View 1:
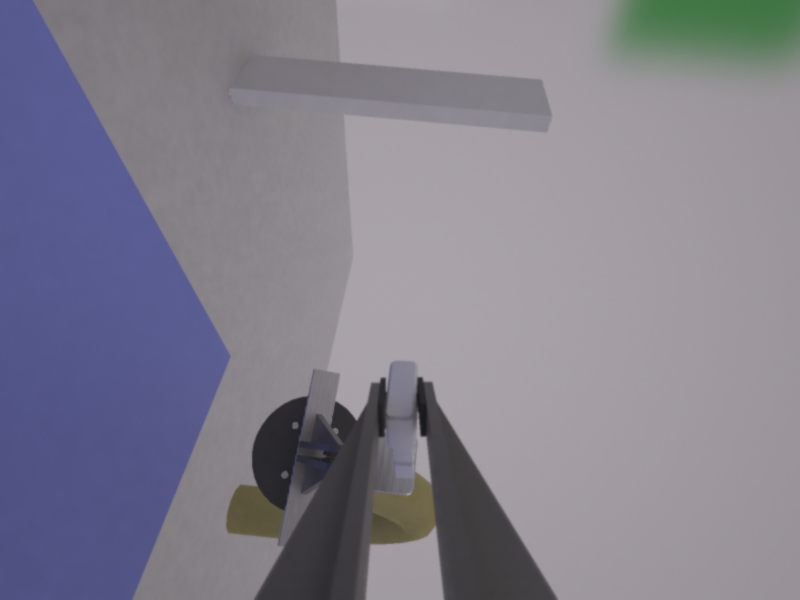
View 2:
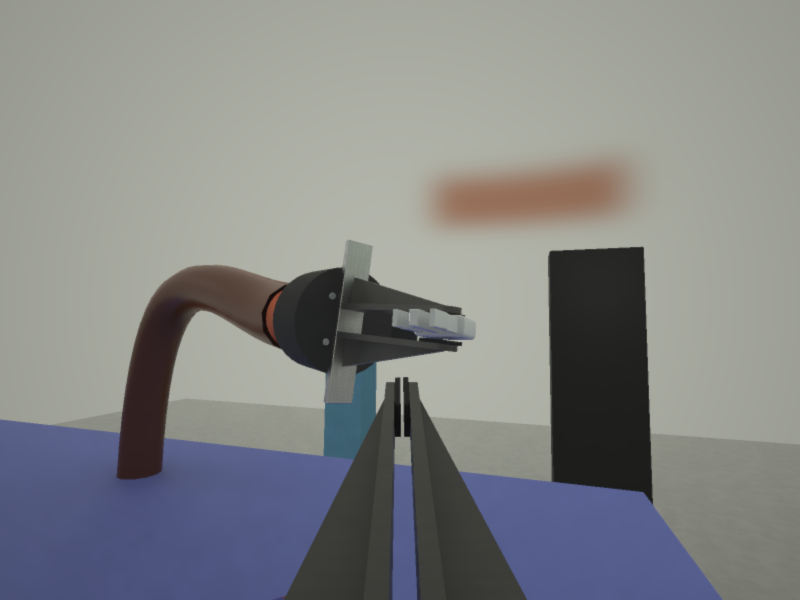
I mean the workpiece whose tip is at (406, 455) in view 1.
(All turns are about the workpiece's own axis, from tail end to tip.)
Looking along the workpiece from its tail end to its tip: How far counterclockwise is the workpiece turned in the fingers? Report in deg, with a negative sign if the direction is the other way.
-5

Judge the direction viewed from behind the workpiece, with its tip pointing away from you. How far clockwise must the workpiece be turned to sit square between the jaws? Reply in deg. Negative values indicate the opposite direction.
-5

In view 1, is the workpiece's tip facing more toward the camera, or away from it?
Away

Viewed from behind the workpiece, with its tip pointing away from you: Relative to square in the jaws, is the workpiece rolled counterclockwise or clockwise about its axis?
Clockwise

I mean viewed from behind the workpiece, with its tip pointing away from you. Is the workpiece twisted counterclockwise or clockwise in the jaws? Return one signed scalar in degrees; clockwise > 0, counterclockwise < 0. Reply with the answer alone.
5
